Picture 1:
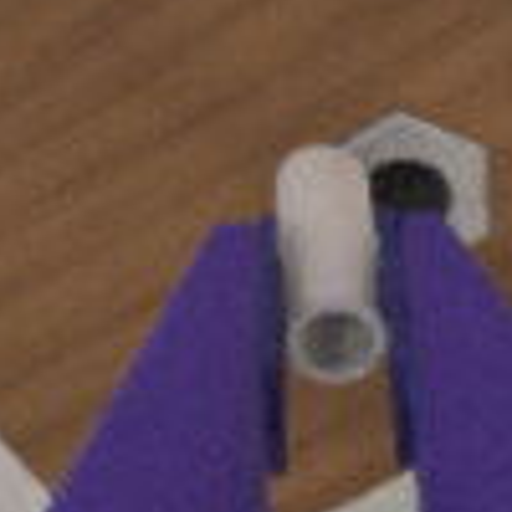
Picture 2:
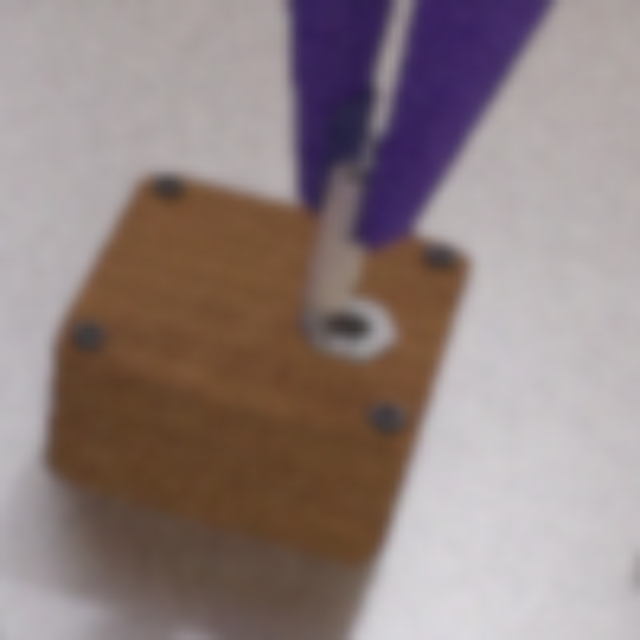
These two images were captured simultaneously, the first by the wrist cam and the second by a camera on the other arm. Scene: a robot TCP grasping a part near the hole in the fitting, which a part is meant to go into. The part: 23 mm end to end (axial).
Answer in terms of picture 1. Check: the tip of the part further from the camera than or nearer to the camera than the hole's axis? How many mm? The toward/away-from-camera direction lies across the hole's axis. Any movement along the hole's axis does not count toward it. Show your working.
Picture 1: tip at (321, 185), hole at (404, 200)
Picture 2: tip at (327, 297), hole at (348, 324)
Let g be the gap along the axis, d the offset away from picture 1's camera, and s the offset to the right in picture 1
s ≈ -6.4 mm
In picture 1 it looks -1.9 mm out along the axis: 0.5 g + 0.87 d + 0.03 s = -1.9
In picture 2 it looks 3.4 mm out along the axis: 0.79 g - 0.51 d - 0.34 s = 3.4
Solving: g = 0.2 mm, d = -2.1 mm
Answer: 2.1 mm nearer
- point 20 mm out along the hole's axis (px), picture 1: (420, 337)
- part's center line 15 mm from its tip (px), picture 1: (330, 284)
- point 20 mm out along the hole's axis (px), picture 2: (374, 218)
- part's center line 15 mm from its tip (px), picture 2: (347, 220)
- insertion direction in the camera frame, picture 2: [-0.05, 0.67, 0.74]
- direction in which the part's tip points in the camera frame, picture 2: [-0.07, 0.66, 0.75]
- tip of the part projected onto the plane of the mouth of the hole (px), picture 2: (326, 298)
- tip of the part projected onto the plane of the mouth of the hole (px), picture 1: (321, 184)
